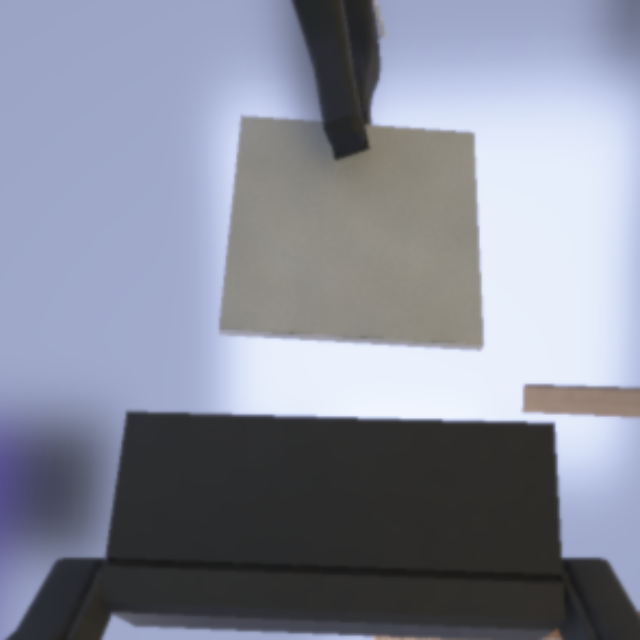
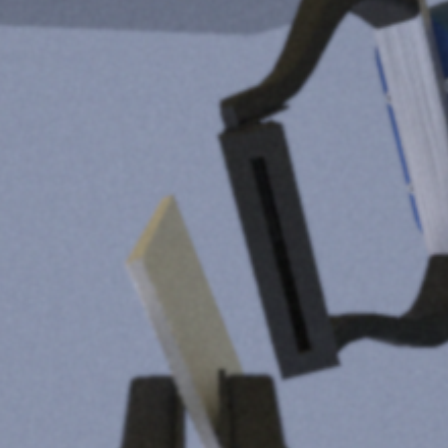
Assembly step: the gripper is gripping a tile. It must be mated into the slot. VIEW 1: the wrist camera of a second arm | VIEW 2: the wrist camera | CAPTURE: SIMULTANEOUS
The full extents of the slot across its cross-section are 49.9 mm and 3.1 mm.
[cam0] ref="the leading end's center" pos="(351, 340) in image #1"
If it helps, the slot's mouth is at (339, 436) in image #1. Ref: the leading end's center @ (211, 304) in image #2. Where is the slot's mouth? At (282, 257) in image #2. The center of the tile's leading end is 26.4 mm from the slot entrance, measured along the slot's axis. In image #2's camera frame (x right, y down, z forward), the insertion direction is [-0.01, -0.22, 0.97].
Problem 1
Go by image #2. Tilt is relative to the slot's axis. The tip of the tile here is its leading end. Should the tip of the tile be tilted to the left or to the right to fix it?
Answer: The tip should be tilted to the left.
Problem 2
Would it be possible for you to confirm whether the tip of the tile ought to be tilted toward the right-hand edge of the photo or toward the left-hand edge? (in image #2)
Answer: It ought to be tilted toward the left-hand edge.
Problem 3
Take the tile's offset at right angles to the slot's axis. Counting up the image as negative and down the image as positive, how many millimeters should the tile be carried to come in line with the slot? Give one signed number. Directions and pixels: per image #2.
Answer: -4 mm
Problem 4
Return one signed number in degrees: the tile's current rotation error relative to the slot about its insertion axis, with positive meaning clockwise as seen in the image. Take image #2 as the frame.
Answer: -6.0
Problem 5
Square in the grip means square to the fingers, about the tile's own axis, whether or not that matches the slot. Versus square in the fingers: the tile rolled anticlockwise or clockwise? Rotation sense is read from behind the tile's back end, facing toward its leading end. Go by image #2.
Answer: Anticlockwise
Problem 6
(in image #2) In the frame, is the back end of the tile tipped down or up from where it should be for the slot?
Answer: down
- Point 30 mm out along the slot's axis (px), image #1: (347, 267)
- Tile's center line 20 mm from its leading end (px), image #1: (354, 252)
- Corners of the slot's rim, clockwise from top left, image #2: (251, 159), (264, 155), (312, 349), (299, 352)
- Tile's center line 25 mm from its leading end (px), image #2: (206, 347)
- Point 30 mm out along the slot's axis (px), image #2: (298, 288)
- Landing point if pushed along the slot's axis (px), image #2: (209, 274)
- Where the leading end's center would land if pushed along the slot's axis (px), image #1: (345, 474)
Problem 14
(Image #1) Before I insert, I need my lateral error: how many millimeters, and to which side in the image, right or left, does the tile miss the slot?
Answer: 1 mm, right
